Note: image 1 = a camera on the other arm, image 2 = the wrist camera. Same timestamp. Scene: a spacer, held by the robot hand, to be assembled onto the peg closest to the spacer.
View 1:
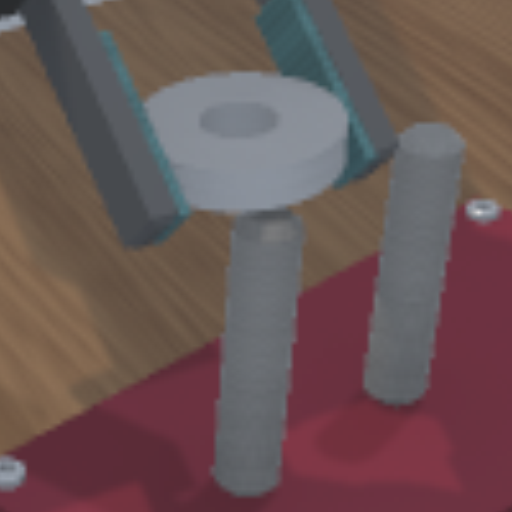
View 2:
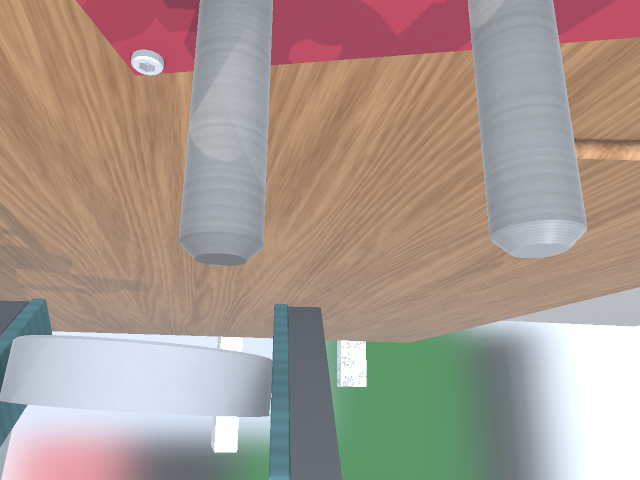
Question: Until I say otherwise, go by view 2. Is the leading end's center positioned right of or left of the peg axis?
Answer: left
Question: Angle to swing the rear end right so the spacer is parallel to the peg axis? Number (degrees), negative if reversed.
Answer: 3
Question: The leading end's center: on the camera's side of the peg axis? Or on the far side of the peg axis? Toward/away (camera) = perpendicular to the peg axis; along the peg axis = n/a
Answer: far side
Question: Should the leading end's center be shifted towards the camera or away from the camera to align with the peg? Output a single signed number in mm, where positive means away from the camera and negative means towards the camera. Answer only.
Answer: -2.6
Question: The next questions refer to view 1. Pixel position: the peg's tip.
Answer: (269, 212)
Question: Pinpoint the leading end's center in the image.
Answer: (238, 160)
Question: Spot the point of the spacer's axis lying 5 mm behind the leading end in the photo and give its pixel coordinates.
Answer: (238, 128)
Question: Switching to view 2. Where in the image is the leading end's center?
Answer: (152, 351)
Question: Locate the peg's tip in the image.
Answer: (220, 260)
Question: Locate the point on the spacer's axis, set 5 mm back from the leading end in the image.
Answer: (145, 395)
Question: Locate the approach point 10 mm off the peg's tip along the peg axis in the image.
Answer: (215, 343)
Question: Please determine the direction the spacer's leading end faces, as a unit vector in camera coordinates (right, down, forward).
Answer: [0.06, -0.95, 0.29]
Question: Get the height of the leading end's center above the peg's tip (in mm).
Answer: 10.9 mm
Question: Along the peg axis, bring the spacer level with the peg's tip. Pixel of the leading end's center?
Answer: (161, 261)
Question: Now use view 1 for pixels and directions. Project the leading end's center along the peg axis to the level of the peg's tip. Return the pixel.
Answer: (232, 230)
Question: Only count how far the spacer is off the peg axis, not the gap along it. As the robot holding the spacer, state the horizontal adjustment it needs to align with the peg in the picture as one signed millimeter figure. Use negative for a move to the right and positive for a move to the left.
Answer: -4.9 mm
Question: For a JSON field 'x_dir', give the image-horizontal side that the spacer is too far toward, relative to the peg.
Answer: left
